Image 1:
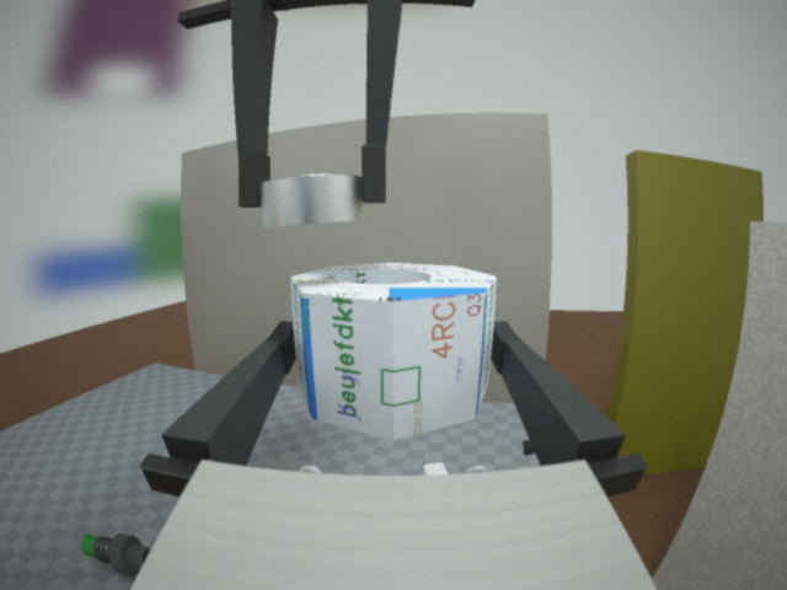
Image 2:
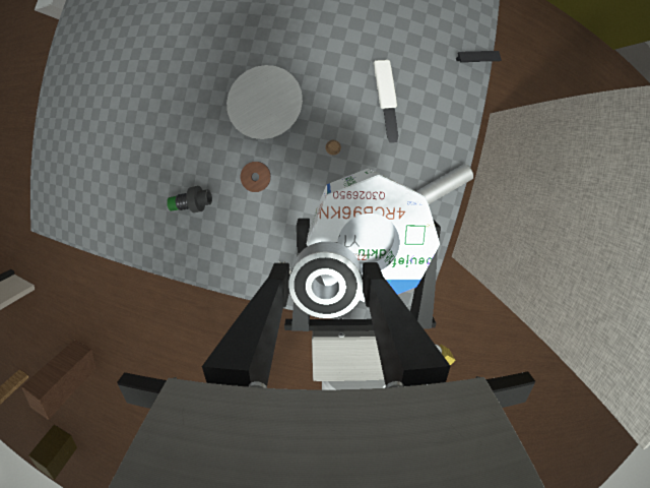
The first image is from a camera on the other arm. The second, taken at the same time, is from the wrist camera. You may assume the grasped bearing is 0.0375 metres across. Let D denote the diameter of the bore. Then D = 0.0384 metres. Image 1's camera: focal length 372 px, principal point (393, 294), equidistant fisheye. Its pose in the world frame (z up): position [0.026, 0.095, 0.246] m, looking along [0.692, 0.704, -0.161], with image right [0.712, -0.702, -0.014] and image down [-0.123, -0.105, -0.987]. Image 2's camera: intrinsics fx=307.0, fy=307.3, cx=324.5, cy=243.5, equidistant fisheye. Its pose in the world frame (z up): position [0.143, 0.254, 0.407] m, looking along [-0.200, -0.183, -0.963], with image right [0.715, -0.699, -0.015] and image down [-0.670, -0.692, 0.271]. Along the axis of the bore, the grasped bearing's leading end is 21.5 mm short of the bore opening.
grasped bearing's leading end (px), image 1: (313, 222)
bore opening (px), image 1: (383, 275)
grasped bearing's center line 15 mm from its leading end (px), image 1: (310, 182)
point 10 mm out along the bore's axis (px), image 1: (383, 250)
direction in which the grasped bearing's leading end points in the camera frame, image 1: [0.05, 0.97, 0.22]
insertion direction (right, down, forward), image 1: [0.00, 0.98, 0.21]
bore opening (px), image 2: (369, 244)
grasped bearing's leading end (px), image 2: (326, 273)
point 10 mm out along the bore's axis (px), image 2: (371, 250)
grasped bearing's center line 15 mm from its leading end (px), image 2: (325, 286)
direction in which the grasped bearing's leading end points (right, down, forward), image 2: [0.05, -0.33, 0.94]
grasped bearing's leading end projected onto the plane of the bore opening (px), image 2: (326, 259)
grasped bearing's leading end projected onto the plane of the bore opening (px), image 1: (314, 280)
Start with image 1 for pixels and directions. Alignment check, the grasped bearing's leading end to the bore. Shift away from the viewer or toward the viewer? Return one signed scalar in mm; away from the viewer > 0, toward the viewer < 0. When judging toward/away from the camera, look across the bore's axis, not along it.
6.7
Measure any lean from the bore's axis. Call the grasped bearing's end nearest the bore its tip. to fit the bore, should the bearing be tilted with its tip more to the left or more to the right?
left
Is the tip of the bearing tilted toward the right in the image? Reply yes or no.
yes
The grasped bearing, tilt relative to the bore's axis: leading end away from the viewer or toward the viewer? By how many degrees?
0 degrees
